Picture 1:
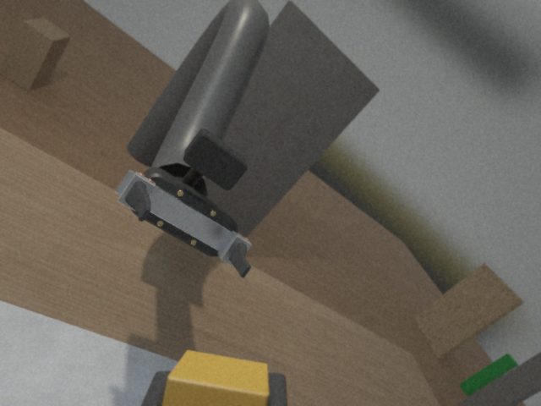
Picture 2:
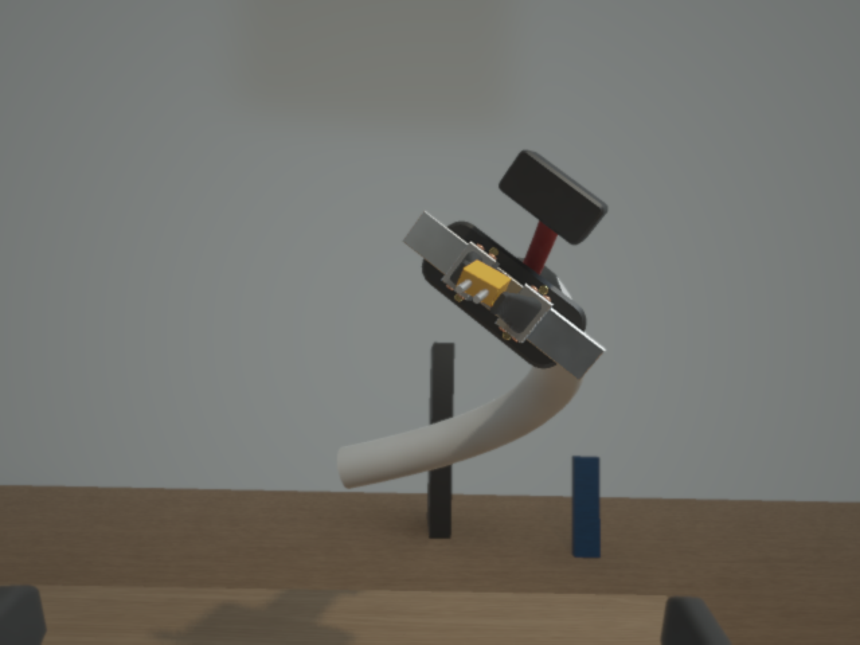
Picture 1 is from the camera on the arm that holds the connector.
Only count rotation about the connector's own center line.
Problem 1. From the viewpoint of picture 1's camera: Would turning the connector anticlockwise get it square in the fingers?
Yes
